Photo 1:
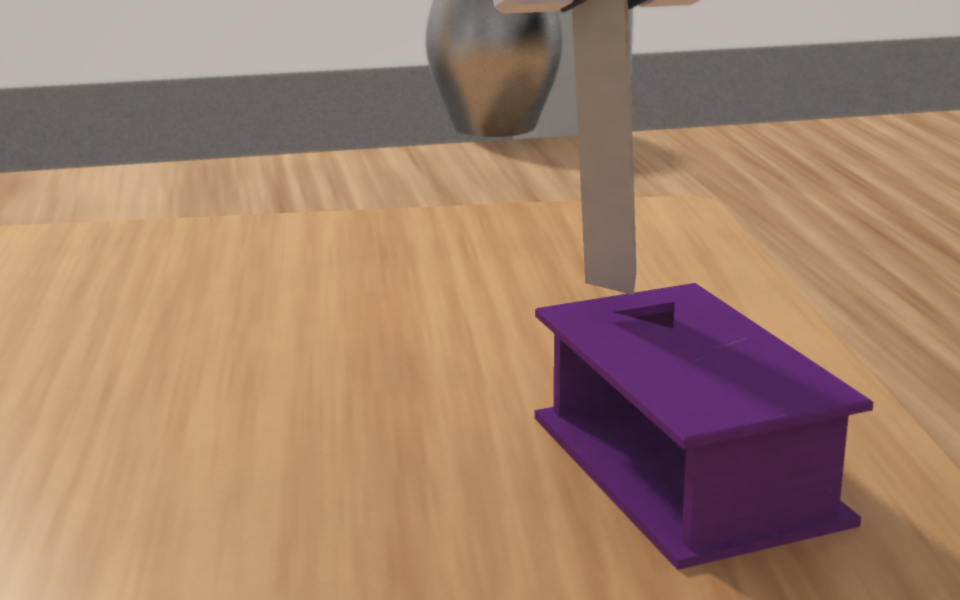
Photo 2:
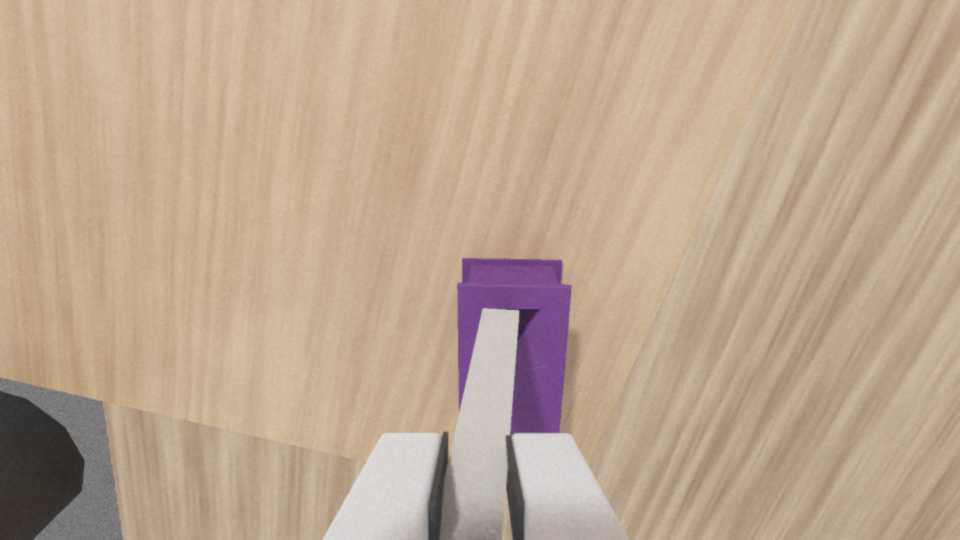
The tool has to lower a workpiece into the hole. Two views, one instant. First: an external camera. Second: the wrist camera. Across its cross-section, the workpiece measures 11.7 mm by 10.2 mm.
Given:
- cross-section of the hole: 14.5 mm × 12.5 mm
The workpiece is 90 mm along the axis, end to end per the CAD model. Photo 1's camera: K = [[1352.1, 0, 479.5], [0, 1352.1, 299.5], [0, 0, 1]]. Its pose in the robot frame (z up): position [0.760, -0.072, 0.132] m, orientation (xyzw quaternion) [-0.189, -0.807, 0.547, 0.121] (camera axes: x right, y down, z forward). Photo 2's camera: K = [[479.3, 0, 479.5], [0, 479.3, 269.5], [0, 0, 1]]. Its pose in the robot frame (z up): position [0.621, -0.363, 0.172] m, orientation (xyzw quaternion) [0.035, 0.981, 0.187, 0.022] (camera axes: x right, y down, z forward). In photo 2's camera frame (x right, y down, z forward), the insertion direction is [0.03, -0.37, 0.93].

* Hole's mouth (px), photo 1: (653, 313)
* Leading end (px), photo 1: (618, 283)
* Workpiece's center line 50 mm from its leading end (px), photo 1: (609, 41)
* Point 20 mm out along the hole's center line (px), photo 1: (657, 221)
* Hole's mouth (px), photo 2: (518, 319)
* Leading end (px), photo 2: (500, 318)
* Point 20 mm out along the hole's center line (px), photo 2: (521, 350)
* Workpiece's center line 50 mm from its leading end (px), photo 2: (485, 423)
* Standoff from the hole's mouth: 6 mm
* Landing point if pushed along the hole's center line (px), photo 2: (500, 309)
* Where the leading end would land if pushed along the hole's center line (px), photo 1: (617, 312)
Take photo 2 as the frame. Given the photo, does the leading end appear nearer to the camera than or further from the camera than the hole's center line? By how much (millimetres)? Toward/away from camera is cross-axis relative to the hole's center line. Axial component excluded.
Nearer, 4 mm
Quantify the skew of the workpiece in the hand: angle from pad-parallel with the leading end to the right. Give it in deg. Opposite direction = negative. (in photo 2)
6
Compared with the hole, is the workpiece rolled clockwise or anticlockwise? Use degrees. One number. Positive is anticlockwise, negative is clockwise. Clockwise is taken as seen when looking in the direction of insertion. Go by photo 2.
0
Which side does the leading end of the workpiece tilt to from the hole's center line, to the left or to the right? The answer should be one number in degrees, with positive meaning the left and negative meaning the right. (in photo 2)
-5
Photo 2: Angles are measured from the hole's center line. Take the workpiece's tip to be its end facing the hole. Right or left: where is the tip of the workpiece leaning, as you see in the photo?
right
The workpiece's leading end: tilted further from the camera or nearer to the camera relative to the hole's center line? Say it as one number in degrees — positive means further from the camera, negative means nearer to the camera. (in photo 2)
-1
